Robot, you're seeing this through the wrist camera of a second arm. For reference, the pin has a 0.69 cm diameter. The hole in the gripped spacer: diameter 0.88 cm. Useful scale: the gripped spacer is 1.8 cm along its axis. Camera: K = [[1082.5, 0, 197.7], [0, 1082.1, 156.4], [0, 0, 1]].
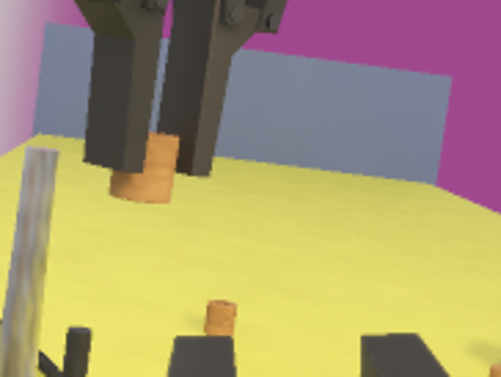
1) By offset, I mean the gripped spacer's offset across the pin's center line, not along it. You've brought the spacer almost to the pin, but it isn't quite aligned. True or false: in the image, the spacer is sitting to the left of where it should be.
False
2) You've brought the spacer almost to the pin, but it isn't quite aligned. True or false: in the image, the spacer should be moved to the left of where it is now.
True
